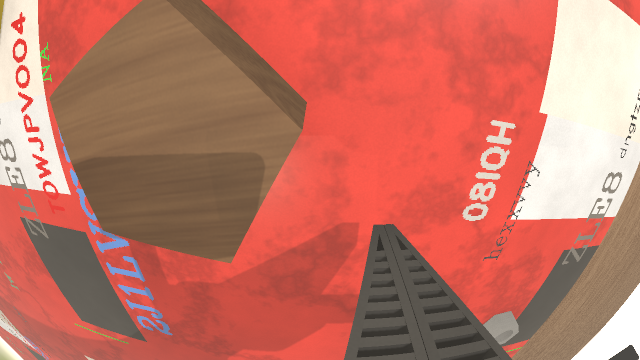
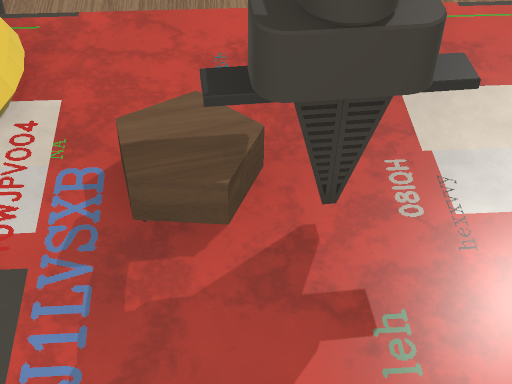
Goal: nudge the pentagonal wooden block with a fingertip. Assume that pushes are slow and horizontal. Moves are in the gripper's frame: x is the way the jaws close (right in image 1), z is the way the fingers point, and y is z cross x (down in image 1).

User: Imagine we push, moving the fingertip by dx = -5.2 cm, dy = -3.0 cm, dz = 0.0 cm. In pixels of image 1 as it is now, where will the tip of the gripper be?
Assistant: (228, 164)

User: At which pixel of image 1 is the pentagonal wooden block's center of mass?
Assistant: (171, 135)

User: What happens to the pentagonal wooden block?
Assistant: It slides along with almost no turn.
